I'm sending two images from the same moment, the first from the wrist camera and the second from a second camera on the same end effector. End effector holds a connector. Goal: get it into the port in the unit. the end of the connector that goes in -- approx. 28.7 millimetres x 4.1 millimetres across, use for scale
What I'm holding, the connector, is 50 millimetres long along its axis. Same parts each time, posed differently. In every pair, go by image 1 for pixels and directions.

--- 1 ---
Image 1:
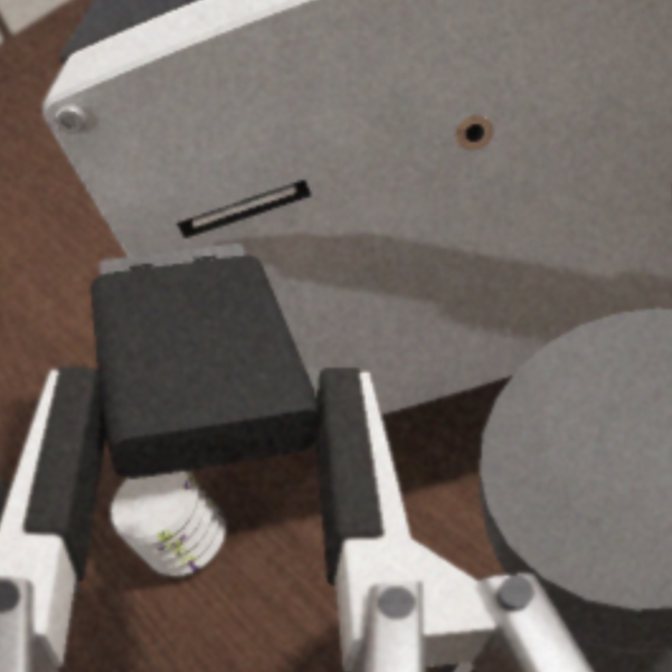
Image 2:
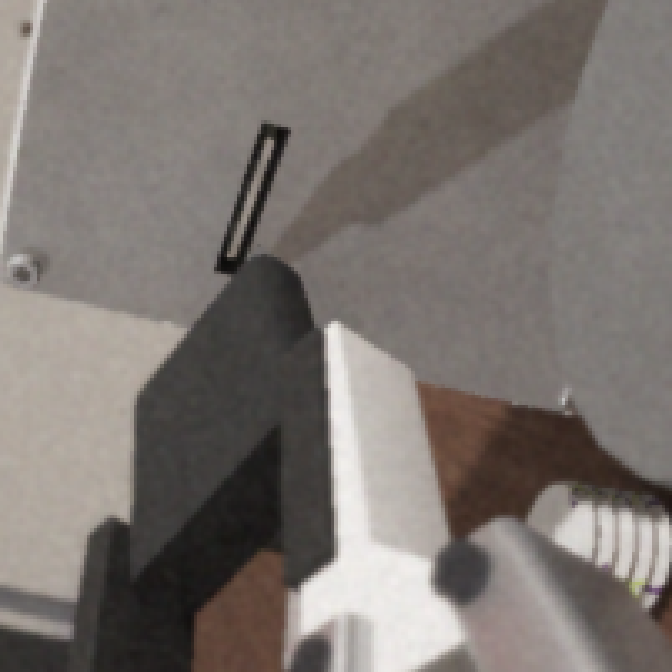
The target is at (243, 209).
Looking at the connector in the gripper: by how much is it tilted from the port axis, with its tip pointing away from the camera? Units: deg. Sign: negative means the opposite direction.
3.0
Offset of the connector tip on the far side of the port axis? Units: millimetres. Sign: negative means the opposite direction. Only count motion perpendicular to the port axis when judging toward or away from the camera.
5.5
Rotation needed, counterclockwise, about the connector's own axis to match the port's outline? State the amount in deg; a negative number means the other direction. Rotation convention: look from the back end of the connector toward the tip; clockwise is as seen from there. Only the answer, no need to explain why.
22.2
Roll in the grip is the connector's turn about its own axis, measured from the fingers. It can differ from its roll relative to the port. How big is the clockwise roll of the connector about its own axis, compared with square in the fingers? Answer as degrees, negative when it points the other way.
-0.2
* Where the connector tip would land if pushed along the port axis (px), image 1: (175, 226)
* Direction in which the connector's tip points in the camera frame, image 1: [-0.22, -0.56, 0.80]
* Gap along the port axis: 11.6 mm

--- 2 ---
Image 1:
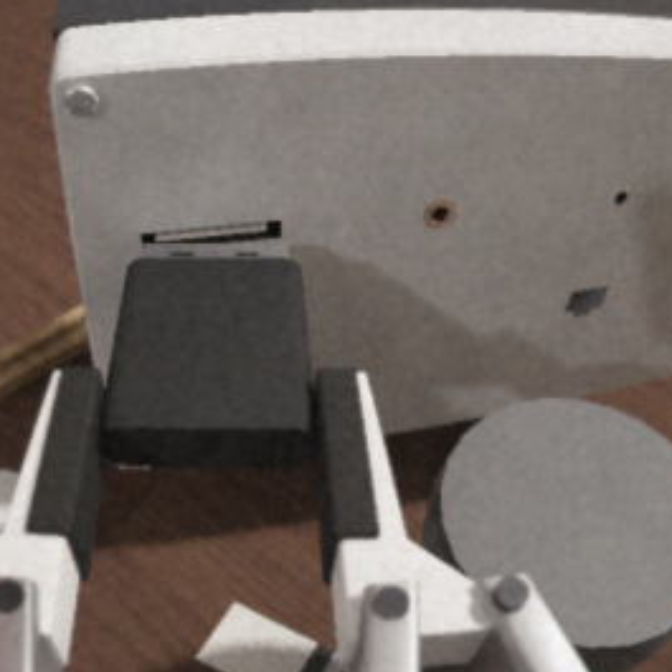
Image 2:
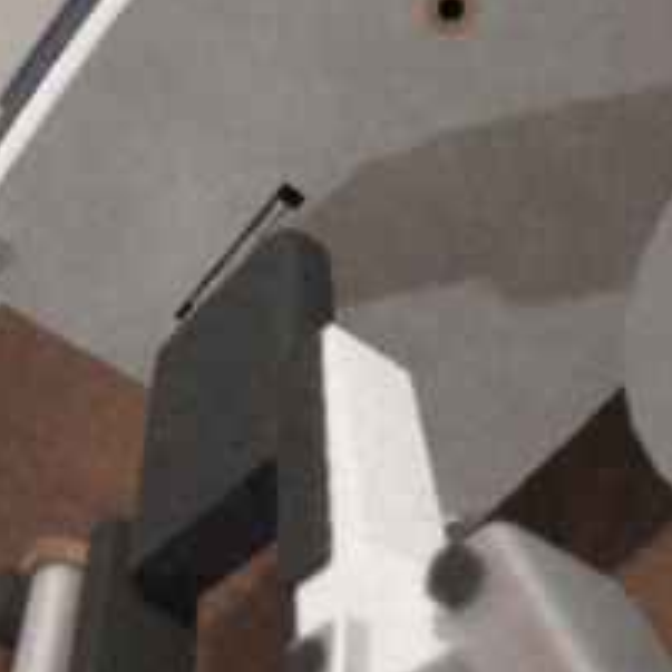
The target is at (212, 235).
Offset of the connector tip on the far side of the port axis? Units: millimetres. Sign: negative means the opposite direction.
0.0
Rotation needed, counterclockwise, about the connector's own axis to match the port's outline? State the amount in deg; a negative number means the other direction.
0.0
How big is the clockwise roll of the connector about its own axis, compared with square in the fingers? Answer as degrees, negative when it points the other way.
0.0
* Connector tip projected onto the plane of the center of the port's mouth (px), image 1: (211, 235)
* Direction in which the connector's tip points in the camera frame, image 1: [0.00, -0.61, 0.80]
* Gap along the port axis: 5.3 mm

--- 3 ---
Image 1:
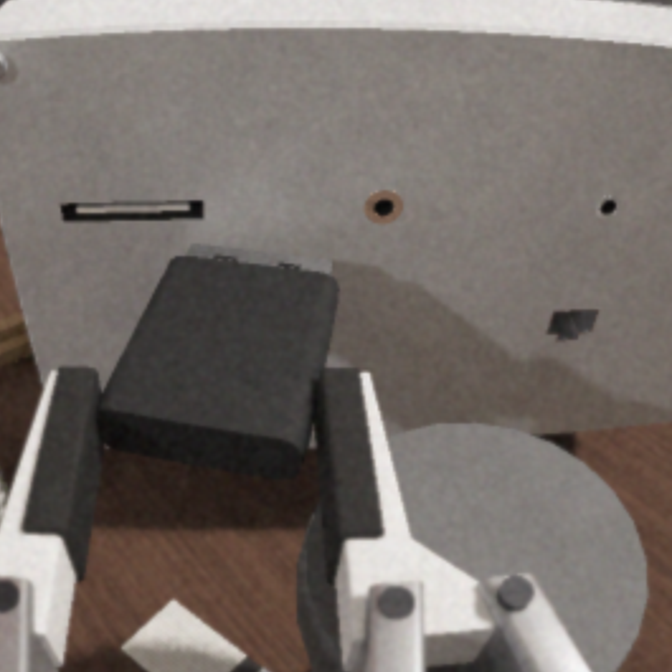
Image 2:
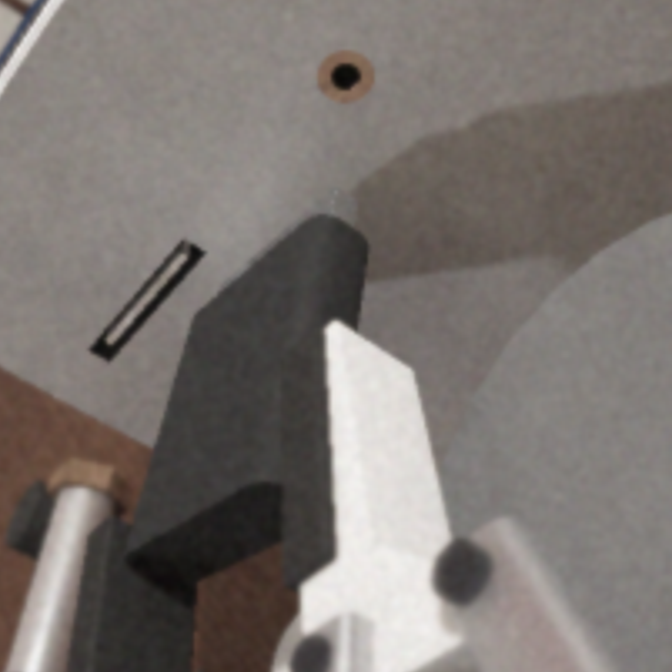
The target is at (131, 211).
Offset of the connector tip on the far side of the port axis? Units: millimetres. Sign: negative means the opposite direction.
5.5
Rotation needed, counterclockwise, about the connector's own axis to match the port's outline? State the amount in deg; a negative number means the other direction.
0.4
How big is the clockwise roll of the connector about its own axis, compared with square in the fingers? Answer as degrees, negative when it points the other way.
-0.6
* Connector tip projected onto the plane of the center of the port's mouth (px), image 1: (260, 244)
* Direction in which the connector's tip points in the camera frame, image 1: [0.22, -0.56, 0.80]
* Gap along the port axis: 4.8 mm

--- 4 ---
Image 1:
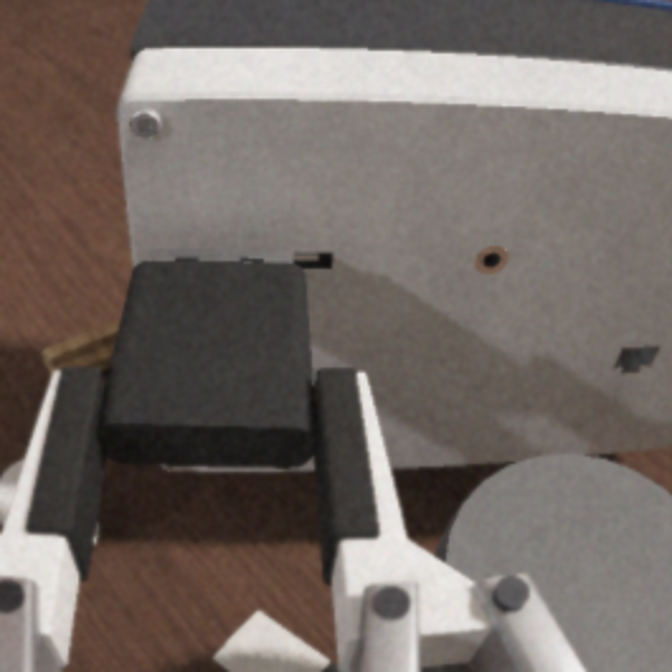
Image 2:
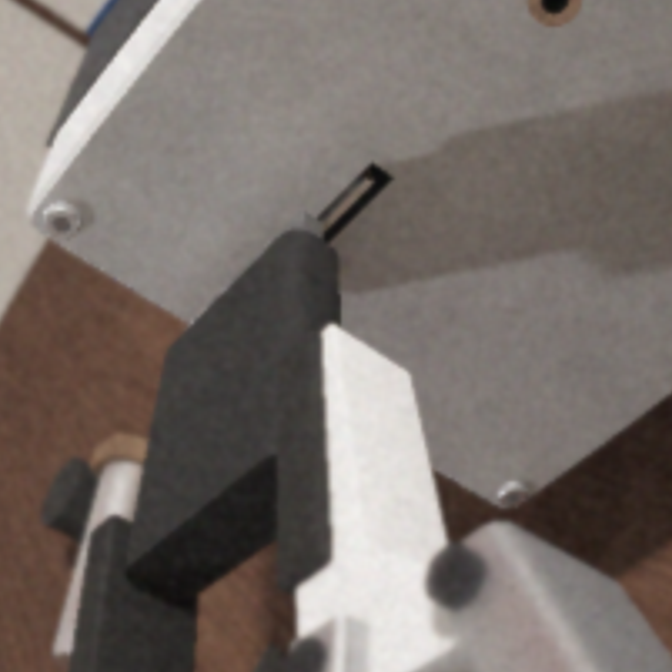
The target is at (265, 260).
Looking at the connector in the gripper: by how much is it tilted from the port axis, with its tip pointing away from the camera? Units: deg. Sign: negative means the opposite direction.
1.8
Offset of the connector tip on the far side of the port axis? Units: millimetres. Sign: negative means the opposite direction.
-6.2
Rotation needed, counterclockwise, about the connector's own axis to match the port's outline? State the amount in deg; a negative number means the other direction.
0.0
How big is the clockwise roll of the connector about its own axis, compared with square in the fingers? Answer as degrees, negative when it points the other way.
0.0
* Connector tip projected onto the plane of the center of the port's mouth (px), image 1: (221, 236)
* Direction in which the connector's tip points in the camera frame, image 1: [0.02, -0.58, 0.82]
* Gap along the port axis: 6.9 mm

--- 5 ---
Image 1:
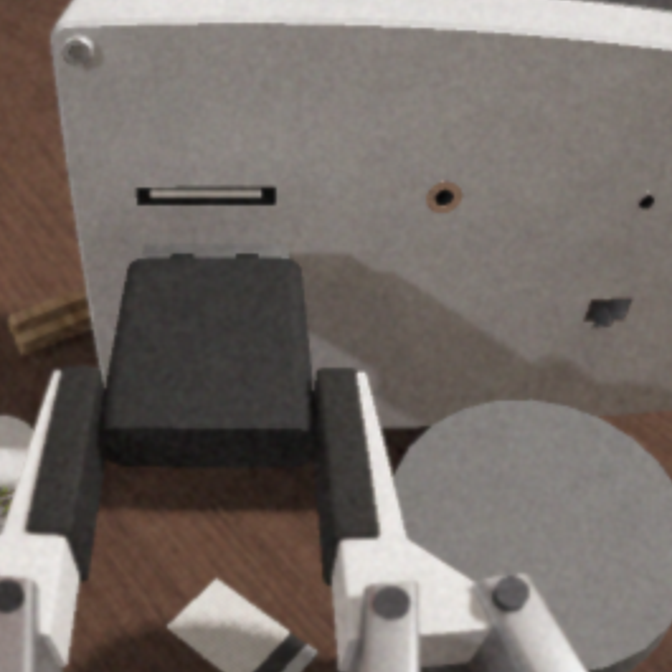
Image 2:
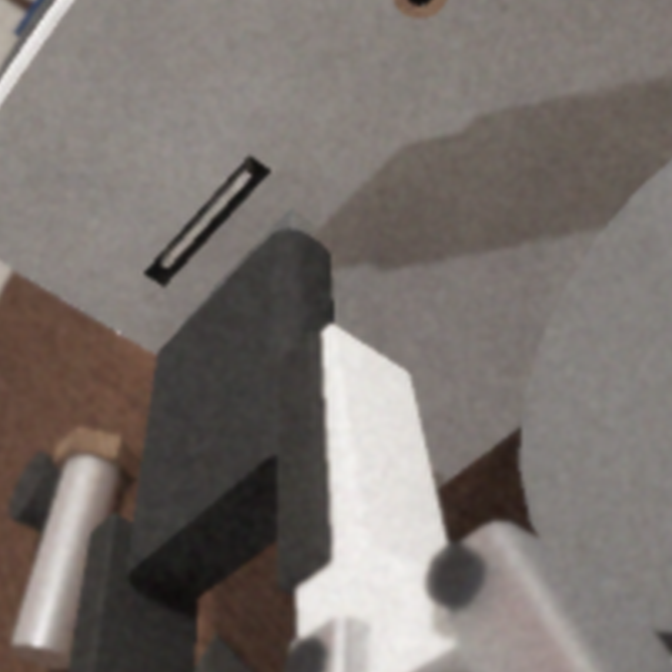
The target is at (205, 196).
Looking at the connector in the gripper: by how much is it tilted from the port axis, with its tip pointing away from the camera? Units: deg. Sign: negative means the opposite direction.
0.0
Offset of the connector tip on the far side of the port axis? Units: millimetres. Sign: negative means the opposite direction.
6.1
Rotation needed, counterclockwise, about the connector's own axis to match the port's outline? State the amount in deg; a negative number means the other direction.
0.0
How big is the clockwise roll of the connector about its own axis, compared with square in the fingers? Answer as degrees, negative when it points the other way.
0.0
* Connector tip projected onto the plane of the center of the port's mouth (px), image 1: (217, 221)
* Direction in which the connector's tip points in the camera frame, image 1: [0.00, -0.60, 0.80]
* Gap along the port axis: 10.9 mm
